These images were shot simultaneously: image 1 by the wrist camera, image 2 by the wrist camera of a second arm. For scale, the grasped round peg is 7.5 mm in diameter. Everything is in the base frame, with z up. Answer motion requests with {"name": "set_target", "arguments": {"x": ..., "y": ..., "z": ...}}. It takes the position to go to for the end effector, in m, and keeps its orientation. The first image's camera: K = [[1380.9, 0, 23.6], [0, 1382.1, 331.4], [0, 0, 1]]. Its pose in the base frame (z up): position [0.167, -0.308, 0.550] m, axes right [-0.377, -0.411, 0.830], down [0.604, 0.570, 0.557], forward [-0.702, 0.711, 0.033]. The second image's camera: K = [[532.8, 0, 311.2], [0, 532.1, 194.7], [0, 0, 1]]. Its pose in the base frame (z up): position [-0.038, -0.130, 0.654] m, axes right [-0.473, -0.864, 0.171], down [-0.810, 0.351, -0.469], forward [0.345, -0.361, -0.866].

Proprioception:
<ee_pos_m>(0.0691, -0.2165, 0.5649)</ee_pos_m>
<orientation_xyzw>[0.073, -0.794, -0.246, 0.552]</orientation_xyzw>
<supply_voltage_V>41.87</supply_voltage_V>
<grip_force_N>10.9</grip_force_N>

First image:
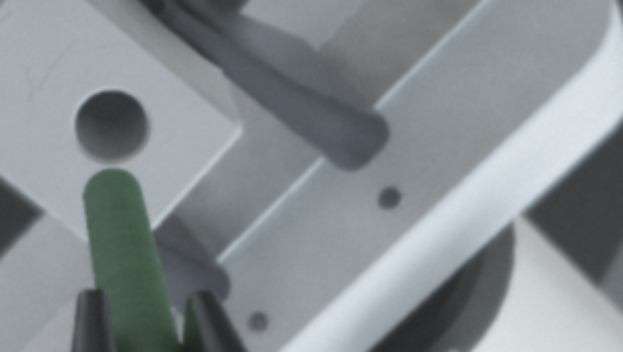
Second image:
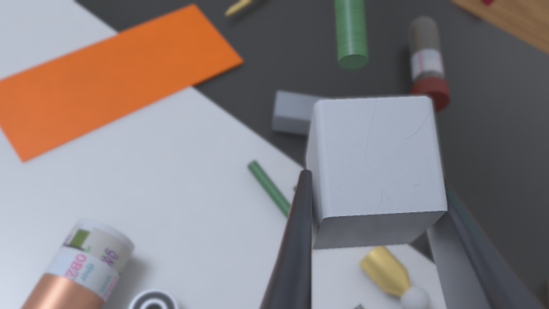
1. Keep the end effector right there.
{"name": "set_target", "arguments": {"x": 0.0691, "y": -0.2165, "z": 0.5649}}

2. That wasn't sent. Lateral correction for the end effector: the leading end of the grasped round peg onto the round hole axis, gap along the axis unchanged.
{"name": "set_target", "arguments": {"x": 0.0681, "y": -0.2199, "z": 0.5630}}
